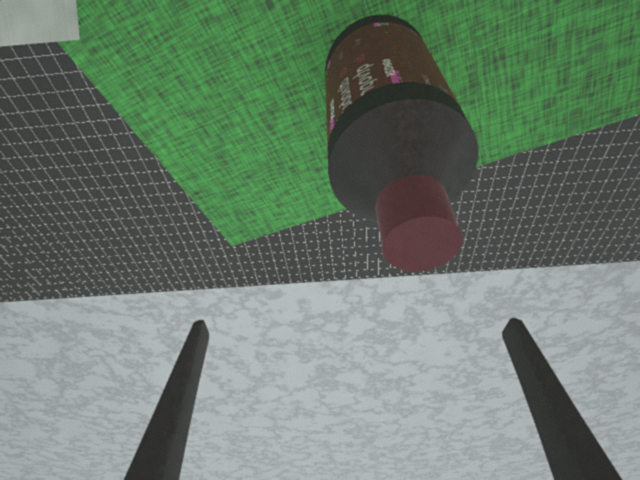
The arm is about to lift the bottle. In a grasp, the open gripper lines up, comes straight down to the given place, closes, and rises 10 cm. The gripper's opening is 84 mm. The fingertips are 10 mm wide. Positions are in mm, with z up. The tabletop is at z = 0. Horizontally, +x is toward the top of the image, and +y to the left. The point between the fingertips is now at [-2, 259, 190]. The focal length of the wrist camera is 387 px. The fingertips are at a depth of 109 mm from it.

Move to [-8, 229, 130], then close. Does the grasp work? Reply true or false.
true

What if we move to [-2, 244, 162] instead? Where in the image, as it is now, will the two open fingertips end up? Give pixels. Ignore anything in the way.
[271, 254] and [524, 252]

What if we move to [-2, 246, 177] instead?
[259, 289] and [534, 287]

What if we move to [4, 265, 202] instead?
[170, 356] and [509, 354]

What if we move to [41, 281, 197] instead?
[38, 239] and [480, 236]

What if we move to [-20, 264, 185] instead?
[207, 344] and [466, 342]

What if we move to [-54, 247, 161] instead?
[274, 334] and [469, 333]

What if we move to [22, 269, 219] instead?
[101, 393] and [552, 390]

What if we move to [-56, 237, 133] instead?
[299, 286] and [472, 285]
